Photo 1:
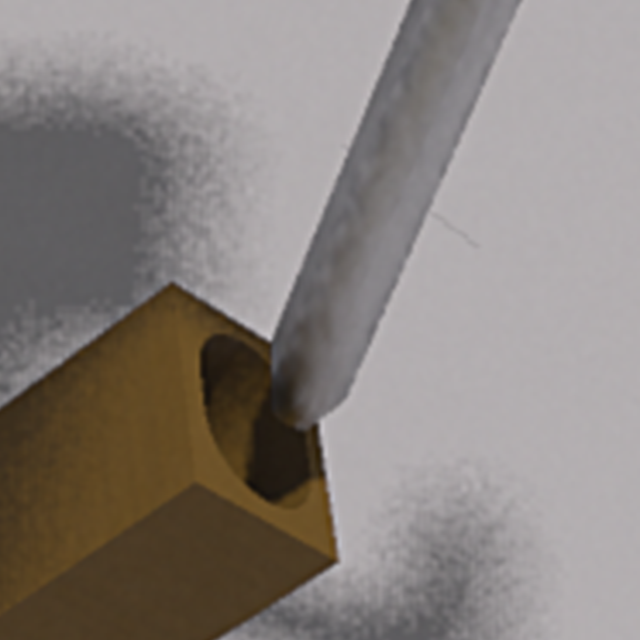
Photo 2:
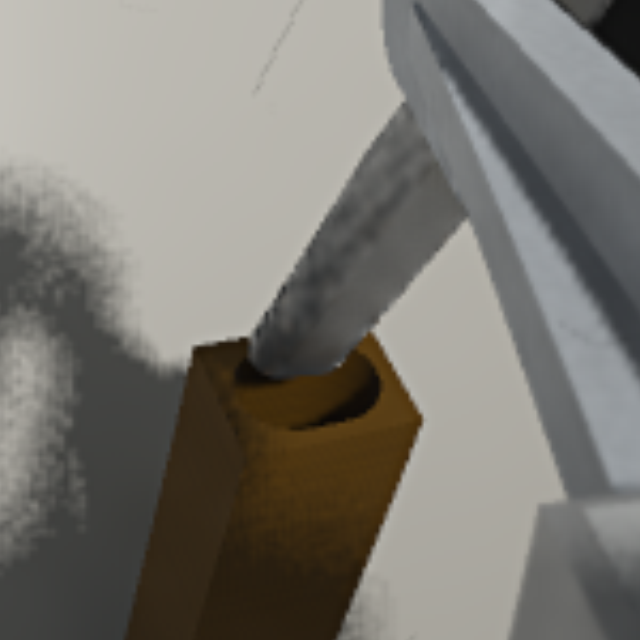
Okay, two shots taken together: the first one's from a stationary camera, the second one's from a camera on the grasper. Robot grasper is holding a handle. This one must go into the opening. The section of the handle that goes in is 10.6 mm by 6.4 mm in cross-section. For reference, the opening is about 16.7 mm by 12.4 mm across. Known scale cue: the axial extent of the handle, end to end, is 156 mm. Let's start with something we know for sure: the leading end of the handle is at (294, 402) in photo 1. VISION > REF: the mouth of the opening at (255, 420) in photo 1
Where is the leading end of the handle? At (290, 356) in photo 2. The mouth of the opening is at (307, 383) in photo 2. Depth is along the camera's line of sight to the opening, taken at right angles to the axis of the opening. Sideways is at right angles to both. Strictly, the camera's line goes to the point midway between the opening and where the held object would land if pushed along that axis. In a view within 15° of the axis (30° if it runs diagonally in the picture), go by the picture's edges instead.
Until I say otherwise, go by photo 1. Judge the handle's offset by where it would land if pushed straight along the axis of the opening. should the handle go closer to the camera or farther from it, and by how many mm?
closer to the camera, 3 mm

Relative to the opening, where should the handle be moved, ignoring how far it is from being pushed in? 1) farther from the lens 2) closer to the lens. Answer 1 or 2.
2

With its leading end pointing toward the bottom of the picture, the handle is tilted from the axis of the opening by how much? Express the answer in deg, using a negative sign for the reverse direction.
26
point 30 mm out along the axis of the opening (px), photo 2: (365, 177)
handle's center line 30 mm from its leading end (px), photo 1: (421, 103)
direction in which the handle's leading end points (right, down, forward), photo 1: [-0.27, 0.73, 0.63]
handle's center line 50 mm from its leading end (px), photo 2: (404, 204)
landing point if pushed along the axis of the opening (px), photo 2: (286, 370)

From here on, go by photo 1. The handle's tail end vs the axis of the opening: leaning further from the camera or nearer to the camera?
nearer

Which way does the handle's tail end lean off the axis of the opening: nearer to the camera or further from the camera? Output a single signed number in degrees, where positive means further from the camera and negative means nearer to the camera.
-13
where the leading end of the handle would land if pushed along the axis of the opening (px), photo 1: (273, 416)
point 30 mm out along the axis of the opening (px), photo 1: (543, 222)

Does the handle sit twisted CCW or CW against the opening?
It sits twisted 12° CW.

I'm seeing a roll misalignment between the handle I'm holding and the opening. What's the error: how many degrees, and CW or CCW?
12° CW

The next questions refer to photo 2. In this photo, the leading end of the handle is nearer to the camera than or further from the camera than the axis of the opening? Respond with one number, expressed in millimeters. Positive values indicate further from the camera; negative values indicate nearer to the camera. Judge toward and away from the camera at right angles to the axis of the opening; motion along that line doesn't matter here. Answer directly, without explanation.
1
